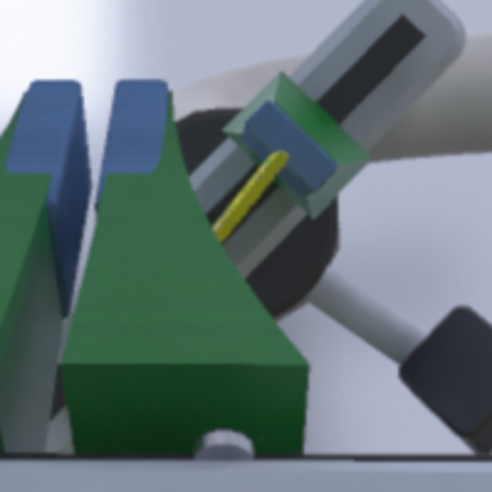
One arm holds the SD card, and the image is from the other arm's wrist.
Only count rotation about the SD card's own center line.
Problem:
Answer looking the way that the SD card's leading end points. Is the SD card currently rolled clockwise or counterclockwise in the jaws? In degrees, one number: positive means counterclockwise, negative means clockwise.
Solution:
-6
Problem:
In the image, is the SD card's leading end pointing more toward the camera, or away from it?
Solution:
toward
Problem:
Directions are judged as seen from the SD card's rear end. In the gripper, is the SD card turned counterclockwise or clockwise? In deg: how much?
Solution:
clockwise, 6°
